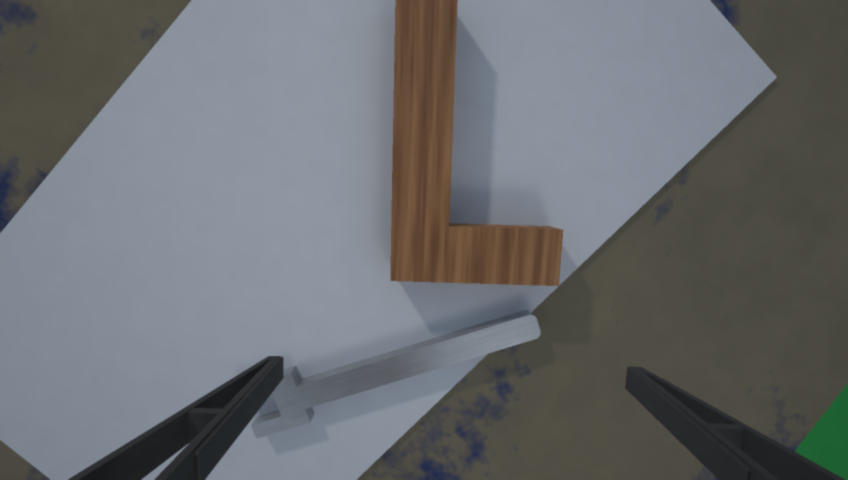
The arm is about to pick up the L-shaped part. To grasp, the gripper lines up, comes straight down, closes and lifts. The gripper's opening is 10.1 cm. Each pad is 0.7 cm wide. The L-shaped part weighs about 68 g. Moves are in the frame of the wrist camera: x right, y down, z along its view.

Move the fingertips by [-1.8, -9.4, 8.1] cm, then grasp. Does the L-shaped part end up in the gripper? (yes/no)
yes

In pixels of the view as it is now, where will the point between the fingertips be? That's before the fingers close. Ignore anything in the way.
[406, 134]

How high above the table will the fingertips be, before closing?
0.9 cm

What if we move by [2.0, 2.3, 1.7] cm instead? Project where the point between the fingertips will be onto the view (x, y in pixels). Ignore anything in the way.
[509, 422]

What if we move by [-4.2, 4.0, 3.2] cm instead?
[337, 445]

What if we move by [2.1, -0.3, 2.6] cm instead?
[506, 339]

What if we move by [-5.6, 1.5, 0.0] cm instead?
[265, 421]
